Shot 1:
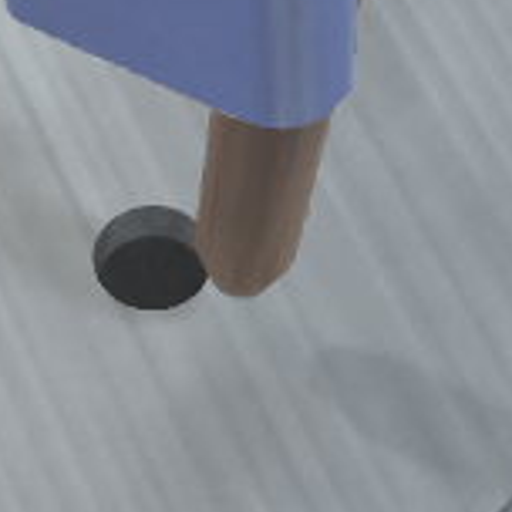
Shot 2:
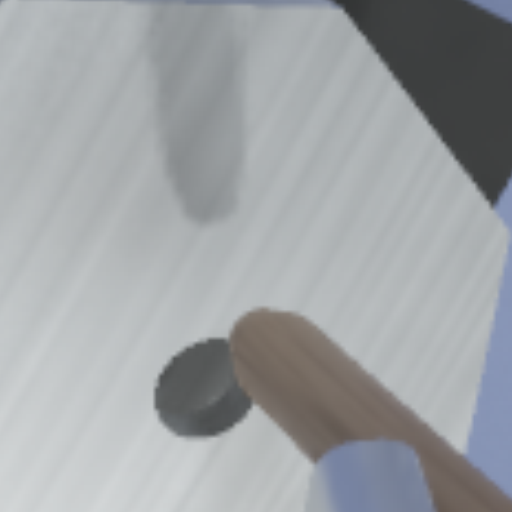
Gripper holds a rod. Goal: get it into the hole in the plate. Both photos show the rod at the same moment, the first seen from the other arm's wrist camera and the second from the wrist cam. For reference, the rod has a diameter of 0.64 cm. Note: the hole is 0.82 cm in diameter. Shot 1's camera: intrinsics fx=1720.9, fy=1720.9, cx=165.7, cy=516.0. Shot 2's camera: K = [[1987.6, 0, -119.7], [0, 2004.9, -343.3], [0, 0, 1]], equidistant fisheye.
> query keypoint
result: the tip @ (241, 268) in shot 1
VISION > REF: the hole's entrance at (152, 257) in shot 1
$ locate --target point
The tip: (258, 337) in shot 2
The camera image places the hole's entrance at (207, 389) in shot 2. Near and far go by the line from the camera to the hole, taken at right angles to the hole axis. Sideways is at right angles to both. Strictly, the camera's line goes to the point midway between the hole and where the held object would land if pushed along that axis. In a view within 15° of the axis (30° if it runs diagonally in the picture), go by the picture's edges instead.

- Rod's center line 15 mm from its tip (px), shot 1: (265, 142)
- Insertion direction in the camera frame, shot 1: [0.01, 0.36, 0.93]
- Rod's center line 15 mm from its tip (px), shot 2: (346, 422)
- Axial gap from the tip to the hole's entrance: 8 mm
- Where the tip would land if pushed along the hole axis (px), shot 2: (220, 293)
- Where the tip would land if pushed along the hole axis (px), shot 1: (237, 324)
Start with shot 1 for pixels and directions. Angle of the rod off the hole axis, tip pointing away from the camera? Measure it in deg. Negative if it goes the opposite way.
2
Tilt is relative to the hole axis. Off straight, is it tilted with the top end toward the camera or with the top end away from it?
Top toward
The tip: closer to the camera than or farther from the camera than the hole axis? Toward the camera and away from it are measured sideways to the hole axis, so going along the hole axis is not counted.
Closer
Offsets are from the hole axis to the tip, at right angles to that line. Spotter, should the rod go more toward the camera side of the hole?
No
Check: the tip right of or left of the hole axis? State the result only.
Right
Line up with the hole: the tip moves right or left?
Left
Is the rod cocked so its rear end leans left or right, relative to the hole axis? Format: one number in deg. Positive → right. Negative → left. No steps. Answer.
3
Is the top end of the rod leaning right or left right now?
Right
